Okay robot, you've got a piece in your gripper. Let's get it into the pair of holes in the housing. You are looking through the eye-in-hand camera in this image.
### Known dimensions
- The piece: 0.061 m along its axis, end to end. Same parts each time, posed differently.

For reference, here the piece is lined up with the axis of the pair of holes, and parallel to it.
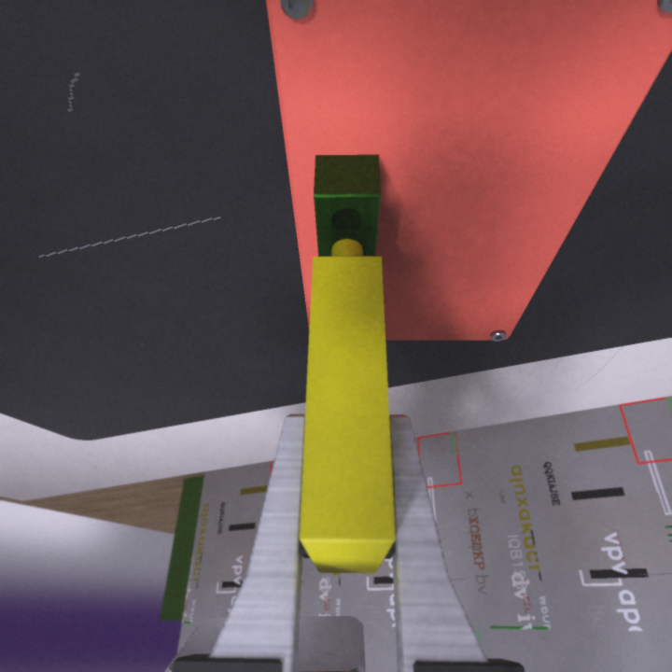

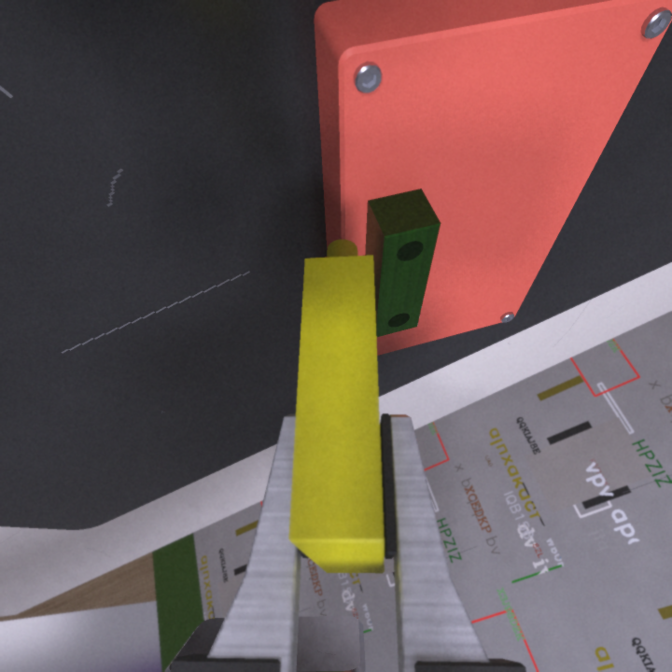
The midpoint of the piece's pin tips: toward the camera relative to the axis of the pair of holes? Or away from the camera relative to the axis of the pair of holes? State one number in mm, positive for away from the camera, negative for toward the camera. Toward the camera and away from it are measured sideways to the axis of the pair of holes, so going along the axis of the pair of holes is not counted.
-18.0

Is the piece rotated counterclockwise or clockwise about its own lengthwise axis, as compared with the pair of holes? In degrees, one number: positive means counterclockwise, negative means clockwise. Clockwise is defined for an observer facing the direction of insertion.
4

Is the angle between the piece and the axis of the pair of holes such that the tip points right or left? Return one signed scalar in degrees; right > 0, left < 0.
16

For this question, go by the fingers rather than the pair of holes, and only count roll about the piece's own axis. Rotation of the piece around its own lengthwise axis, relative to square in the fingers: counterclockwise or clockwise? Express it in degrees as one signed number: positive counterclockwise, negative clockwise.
4

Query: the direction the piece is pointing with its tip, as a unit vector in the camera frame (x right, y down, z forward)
[0.01, -0.86, 0.51]

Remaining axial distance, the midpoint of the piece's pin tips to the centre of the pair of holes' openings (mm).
5.4 mm

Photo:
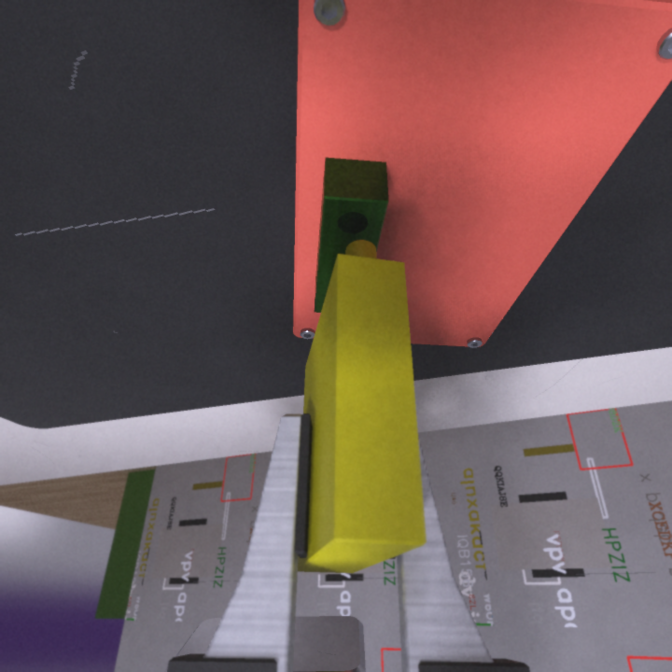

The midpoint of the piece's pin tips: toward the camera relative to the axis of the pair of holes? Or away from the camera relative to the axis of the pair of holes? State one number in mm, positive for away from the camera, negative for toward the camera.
-2.6

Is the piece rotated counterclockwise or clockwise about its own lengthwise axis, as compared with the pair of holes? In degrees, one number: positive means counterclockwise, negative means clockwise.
-6

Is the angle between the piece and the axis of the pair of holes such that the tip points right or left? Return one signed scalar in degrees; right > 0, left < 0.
0

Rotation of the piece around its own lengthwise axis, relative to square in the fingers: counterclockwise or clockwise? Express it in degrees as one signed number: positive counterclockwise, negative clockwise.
-12

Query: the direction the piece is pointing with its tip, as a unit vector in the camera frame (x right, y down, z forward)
[0.01, -0.86, 0.51]

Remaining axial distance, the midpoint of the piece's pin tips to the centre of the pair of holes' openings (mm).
9.9 mm

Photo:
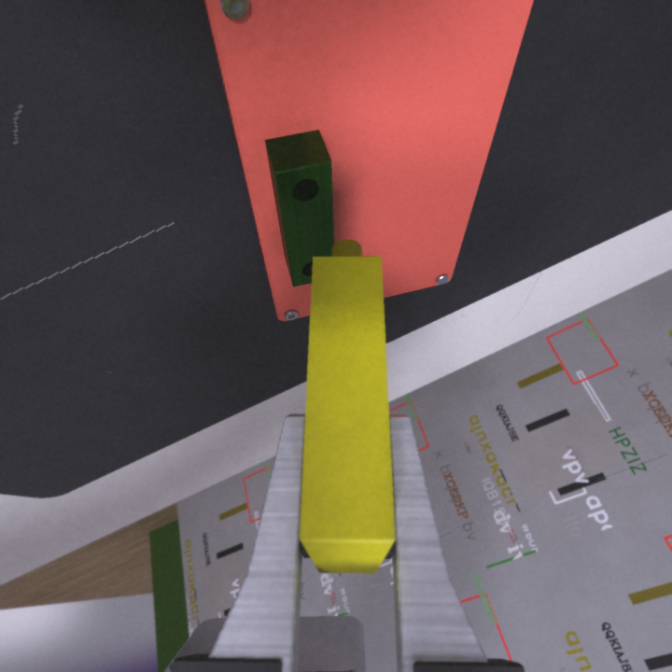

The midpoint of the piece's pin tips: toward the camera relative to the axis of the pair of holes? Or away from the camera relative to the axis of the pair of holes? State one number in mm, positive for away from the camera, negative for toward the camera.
-5.8

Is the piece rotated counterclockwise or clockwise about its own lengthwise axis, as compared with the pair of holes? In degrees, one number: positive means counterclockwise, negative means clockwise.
0

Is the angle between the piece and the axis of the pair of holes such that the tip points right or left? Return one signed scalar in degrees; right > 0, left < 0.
16

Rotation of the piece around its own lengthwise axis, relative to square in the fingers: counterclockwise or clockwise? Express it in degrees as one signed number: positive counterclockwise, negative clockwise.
0

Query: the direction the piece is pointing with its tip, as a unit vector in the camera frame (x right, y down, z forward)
[0.01, -0.86, 0.51]

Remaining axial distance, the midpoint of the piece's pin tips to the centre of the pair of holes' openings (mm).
27.5 mm
